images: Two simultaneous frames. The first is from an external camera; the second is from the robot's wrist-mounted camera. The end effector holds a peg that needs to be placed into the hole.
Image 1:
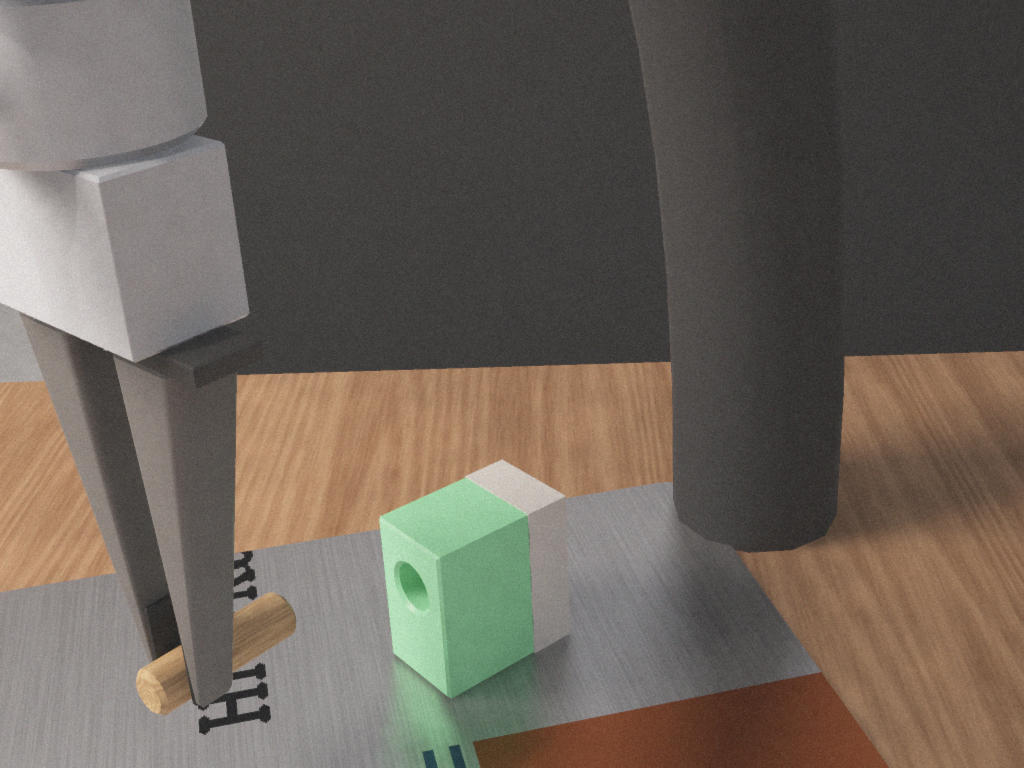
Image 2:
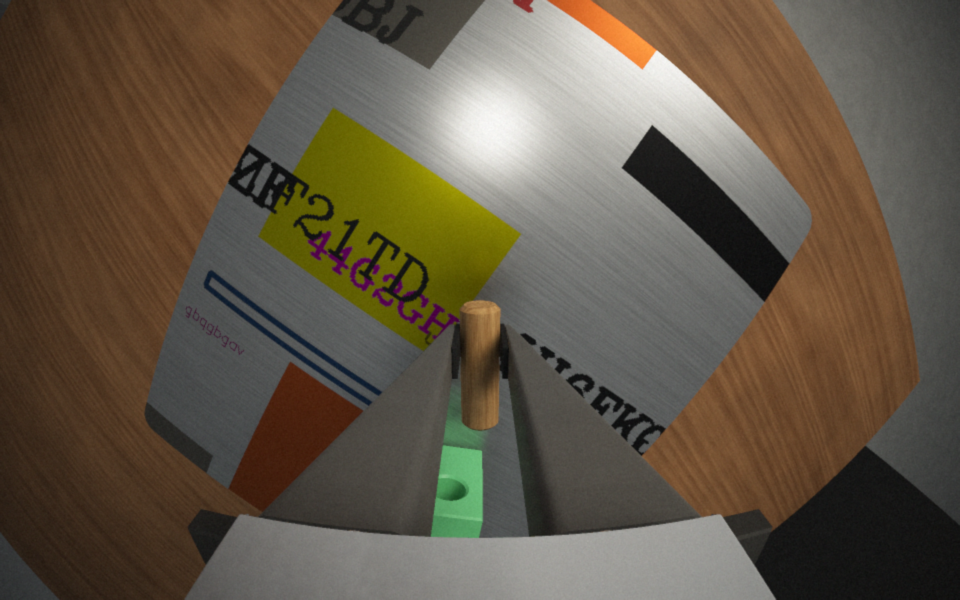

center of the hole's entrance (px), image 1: (411, 588)
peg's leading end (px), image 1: (283, 611)
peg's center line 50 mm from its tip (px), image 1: (158, 689)
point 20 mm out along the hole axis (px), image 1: (363, 612)
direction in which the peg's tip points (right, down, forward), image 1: [0.66, -0.36, 0.66]
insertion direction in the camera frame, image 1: [0.77, -0.32, 0.56]
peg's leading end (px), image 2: (479, 423)
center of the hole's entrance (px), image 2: (448, 487)
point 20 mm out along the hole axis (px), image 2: (453, 455)
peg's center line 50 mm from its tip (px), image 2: (479, 313)
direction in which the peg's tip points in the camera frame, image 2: [0.00, 0.97, 0.24]
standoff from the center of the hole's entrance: 45 mm
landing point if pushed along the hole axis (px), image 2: (465, 499)
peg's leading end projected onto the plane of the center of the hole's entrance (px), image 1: (394, 558)
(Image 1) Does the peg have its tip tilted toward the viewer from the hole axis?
no
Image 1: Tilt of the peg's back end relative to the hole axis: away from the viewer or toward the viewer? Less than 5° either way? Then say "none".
toward
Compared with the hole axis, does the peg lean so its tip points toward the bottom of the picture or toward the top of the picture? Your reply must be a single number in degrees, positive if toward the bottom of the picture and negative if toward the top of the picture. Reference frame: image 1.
-5.7
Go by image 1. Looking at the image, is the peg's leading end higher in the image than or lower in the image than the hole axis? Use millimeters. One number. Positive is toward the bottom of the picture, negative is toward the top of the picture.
-12
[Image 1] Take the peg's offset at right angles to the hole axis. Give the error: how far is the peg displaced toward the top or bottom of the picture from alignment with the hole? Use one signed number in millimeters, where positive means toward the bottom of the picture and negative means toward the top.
-12 mm
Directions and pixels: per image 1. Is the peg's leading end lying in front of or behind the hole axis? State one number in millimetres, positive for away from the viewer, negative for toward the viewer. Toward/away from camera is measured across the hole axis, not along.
2
